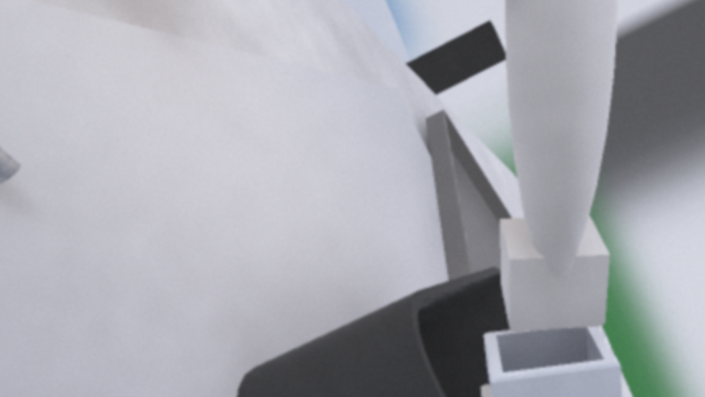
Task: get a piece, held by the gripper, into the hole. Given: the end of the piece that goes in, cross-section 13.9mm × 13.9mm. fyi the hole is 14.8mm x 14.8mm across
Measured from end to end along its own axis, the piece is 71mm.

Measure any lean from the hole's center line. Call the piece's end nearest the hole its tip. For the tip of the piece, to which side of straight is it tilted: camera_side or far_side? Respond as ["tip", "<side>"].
["tip", "far_side"]

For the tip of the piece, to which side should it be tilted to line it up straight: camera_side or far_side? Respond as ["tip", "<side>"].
["tip", "camera_side"]

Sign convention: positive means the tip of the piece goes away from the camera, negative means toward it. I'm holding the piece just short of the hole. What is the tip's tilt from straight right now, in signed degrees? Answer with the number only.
11

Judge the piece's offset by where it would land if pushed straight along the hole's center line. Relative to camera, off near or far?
Far

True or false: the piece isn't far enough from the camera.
False

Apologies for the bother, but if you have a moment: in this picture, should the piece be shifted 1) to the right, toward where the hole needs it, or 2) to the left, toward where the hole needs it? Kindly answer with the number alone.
2

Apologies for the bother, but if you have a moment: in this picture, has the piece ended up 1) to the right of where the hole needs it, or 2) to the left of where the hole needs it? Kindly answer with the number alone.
1

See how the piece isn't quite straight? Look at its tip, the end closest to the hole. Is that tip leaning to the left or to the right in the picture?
Left

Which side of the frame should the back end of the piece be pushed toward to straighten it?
Left

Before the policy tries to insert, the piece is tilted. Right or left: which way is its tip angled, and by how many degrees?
Left, 5 degrees
